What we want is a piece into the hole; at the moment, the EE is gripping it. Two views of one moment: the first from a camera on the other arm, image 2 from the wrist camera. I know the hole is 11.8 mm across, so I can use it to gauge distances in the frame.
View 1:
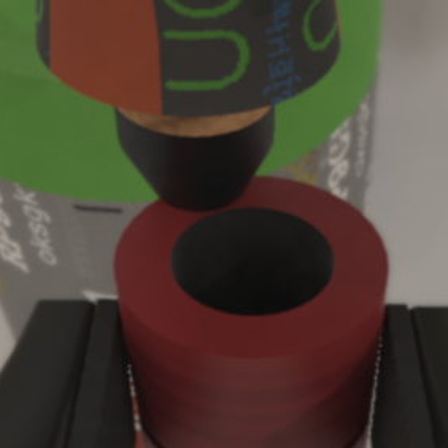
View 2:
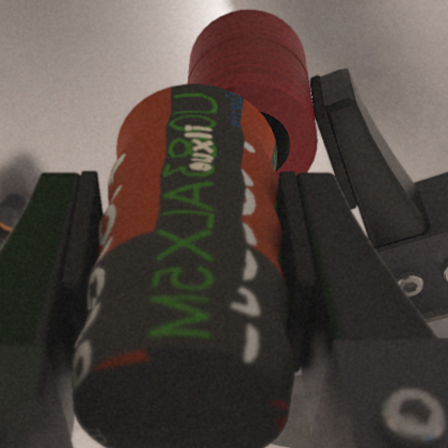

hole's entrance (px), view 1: (252, 259)
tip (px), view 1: (199, 183)
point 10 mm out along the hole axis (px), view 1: (250, 135)
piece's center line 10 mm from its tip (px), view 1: (192, 58)
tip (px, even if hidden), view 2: (200, 109)
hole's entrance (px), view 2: (249, 147)
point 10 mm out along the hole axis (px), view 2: (251, 190)
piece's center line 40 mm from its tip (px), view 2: (186, 328)
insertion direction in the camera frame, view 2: [0.00, -0.76, 0.65]
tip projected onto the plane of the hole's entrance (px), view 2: (200, 108)
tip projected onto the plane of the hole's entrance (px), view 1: (199, 185)

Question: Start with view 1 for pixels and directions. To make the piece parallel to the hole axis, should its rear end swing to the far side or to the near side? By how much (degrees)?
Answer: near side, 0.8°

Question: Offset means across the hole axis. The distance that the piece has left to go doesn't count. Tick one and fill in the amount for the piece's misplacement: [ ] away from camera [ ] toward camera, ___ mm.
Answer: Away from camera, 9 mm

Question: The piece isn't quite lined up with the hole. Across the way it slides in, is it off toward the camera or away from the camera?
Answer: away
